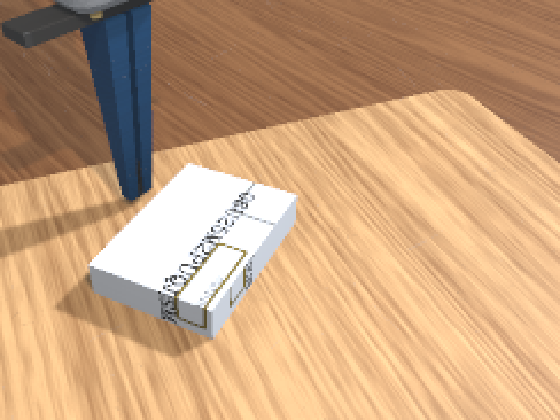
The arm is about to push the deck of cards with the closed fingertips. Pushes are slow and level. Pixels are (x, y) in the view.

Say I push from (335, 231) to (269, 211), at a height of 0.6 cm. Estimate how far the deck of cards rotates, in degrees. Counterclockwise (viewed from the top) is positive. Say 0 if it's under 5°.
15
